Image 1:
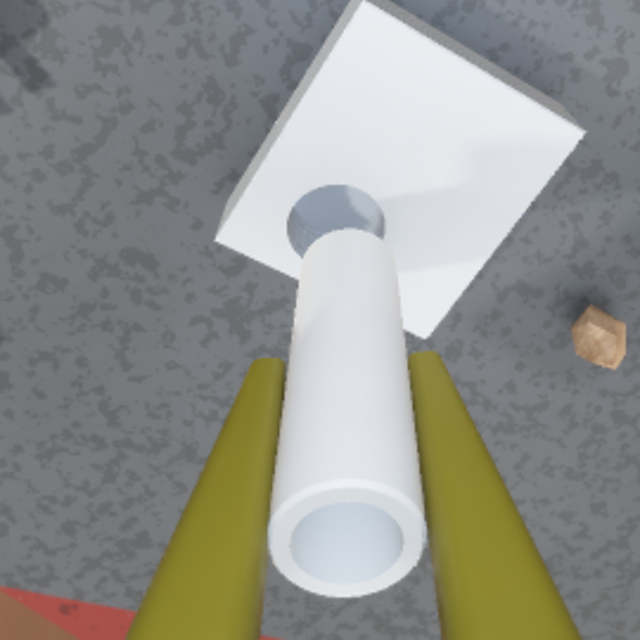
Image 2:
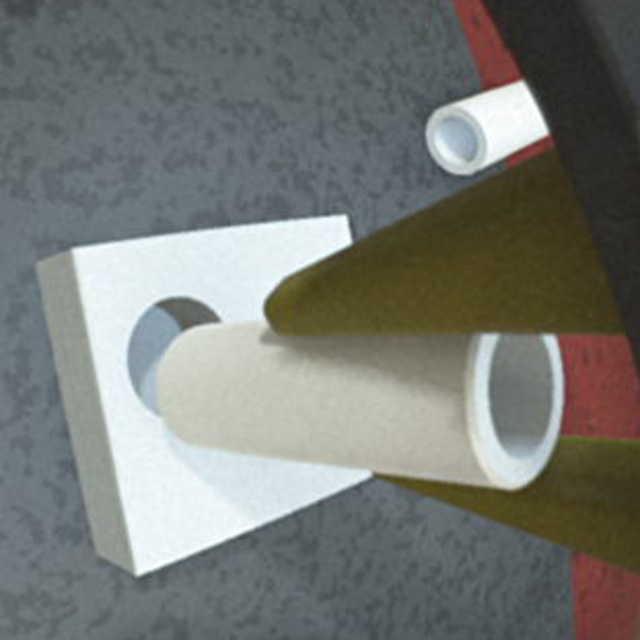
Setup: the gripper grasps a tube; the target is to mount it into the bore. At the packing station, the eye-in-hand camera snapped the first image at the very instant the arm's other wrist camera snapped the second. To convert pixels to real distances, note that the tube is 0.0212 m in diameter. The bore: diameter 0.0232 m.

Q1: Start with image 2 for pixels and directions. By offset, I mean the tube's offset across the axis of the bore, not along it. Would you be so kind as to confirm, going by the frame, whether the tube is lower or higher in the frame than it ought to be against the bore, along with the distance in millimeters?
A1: Lower, 5.0 mm
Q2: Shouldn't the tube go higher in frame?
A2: Yes
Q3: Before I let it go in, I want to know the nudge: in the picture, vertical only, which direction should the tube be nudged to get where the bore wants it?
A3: Up
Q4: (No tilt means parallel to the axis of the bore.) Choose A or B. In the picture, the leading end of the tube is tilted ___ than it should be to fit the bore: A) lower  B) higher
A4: A
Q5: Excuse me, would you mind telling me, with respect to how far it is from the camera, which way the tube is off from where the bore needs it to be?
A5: Too near the camera
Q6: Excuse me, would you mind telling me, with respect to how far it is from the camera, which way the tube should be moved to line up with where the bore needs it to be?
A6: Farther from the camera
